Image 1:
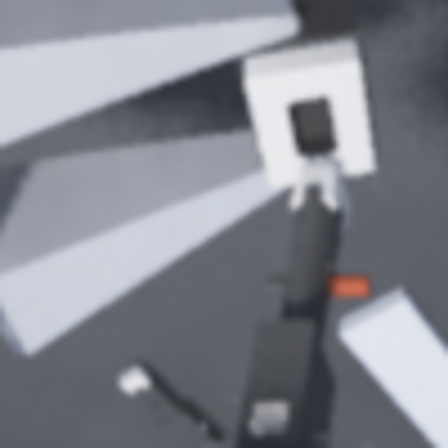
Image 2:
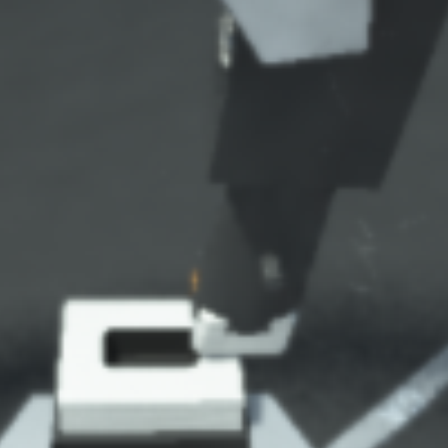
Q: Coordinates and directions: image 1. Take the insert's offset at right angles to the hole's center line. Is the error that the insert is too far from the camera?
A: Yes

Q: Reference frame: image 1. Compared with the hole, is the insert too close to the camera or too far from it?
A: Too far

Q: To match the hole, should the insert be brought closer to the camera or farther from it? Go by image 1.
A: Closer

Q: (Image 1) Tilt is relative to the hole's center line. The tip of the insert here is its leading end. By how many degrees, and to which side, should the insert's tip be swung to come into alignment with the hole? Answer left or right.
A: 13 degrees, left

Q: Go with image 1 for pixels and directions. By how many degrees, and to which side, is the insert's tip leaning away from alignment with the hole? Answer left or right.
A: 13 degrees, right

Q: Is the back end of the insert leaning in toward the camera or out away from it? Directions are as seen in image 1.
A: away

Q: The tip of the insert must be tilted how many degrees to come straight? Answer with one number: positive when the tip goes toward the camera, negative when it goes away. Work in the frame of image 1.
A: -6°

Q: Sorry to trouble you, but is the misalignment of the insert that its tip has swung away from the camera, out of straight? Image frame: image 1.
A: No
